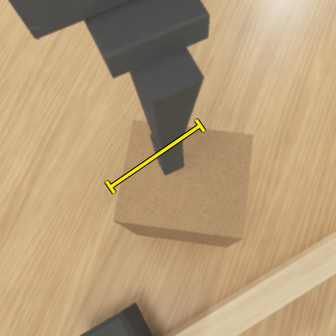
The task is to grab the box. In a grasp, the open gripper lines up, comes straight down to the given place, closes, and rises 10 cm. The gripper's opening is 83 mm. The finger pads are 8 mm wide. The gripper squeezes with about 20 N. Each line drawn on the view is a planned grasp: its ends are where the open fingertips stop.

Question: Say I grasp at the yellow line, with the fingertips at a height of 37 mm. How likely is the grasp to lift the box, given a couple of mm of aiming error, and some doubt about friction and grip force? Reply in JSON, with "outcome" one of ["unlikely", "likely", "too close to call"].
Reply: {"outcome": "unlikely"}
